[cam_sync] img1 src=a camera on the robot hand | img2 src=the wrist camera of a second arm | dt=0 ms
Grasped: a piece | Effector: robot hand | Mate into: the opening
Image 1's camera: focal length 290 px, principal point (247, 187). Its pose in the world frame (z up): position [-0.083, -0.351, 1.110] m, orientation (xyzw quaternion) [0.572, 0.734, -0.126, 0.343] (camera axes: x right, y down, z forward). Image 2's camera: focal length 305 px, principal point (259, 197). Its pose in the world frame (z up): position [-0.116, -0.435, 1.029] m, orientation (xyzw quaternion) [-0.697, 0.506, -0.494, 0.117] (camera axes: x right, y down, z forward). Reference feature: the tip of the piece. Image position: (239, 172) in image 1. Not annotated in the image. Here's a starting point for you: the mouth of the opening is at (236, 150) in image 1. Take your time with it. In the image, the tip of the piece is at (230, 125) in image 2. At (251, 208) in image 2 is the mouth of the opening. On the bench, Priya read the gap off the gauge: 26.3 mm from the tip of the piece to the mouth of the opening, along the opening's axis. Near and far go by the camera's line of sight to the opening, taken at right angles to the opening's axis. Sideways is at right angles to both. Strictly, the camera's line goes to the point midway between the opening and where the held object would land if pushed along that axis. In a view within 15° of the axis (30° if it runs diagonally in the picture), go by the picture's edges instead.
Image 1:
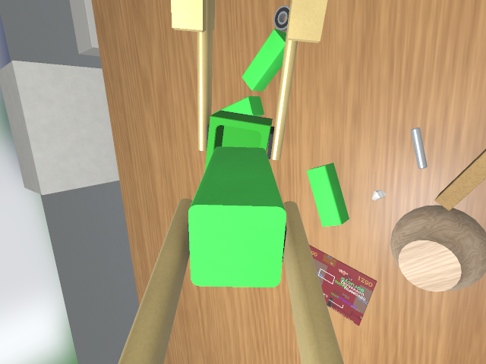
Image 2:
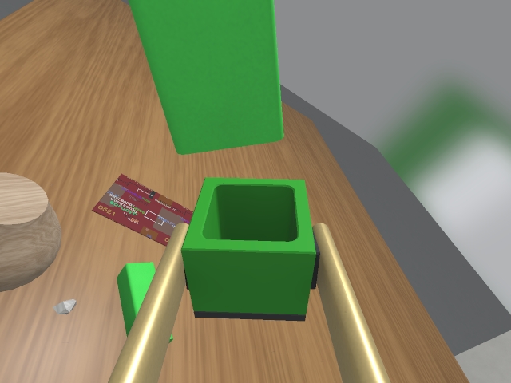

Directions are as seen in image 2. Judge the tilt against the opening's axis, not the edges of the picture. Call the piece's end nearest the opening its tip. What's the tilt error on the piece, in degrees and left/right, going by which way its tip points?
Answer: 7° right

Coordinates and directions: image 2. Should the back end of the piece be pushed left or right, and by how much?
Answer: Right, 7°

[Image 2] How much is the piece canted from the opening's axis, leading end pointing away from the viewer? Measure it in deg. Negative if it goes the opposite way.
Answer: 1

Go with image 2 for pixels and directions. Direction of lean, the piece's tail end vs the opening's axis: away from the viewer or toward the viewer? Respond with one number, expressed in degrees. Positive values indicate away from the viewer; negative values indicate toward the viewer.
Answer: -1

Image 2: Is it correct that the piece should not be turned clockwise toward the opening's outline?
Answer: No

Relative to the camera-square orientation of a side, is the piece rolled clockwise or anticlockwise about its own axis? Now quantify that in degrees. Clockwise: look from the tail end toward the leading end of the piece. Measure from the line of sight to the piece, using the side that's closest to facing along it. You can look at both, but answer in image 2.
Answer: 4° clockwise

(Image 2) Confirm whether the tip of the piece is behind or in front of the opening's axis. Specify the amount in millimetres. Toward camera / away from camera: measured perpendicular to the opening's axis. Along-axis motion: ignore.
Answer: 5.5 mm behind

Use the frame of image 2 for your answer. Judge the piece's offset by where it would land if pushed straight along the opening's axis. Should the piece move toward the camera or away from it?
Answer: toward

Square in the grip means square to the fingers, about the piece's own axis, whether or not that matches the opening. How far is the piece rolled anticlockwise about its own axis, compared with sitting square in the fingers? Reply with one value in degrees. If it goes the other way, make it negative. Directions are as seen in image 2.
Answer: 0

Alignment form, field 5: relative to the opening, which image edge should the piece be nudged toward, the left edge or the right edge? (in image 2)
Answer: Right edge

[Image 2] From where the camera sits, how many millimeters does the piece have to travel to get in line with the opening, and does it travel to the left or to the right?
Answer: 5.8 mm, to the right

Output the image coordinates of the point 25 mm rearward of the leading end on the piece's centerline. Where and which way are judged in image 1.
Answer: (238, 188)

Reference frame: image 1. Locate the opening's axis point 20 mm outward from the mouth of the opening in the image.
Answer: (231, 158)

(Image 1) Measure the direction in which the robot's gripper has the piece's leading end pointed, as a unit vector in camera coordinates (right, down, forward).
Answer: [-0.01, -0.35, 0.94]

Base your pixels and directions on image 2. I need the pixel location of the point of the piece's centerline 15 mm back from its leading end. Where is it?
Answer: (219, 70)

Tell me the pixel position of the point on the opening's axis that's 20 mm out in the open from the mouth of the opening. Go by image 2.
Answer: (251, 153)

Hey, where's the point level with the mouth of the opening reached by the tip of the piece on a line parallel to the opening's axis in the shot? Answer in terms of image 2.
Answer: (234, 199)

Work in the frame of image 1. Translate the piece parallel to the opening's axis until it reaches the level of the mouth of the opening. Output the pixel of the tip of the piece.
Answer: (245, 159)

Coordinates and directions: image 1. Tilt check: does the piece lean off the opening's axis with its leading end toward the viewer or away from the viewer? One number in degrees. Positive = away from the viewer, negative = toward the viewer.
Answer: 4

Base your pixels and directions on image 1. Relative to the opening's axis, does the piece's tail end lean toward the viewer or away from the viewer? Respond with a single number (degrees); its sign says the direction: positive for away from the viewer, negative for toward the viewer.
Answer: -4
